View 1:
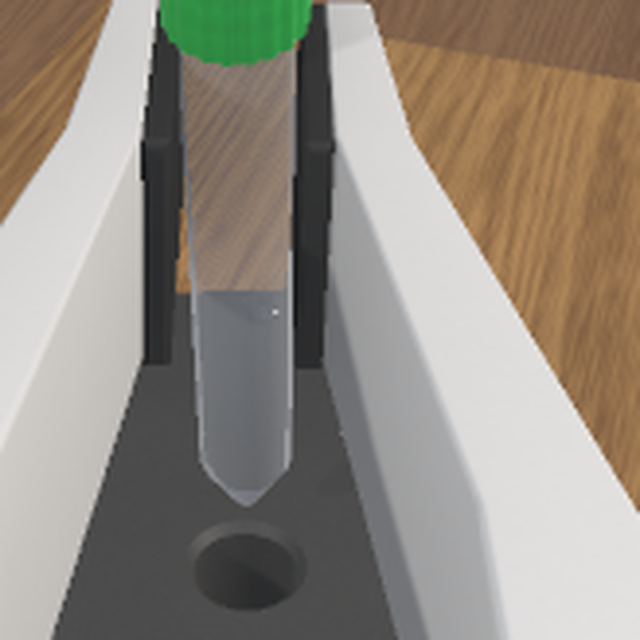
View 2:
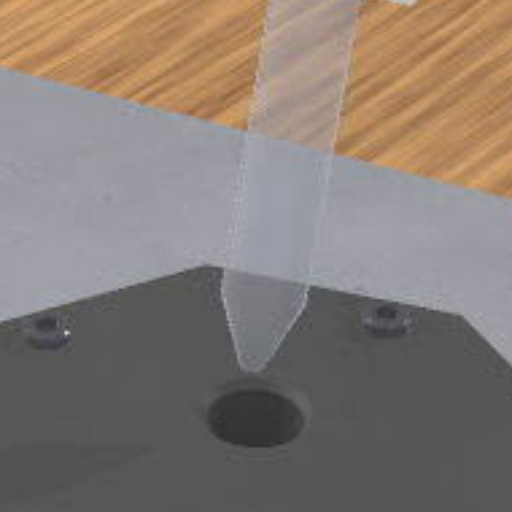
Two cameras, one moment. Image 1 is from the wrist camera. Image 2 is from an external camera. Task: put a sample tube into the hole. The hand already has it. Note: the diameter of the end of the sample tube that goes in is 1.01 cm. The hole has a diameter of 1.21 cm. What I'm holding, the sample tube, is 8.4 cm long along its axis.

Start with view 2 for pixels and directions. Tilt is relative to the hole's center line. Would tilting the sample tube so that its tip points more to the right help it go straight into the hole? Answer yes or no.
yes
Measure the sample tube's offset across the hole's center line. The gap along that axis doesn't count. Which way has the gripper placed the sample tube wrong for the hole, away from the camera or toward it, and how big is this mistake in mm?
Toward the camera, 2 mm.
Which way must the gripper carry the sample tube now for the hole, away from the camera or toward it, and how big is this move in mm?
Away from the camera, 2 mm.
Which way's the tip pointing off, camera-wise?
Toward the camera.
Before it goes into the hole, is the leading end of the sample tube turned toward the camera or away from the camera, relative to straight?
toward
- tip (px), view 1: x=246, y=496
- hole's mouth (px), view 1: x=245, y=564
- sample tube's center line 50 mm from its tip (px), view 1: x=239, y=207
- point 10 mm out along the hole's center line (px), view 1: x=247, y=499
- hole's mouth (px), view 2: x=255, y=411
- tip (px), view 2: x=250, y=368
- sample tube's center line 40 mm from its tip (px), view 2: x=306, y=48
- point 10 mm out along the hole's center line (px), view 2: x=258, y=344
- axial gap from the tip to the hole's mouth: 8 mm
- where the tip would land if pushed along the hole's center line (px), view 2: x=248, y=423
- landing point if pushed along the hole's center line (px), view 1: x=245, y=548
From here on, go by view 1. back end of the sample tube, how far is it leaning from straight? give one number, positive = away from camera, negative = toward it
-15°
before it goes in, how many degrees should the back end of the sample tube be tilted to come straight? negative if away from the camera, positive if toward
-15°
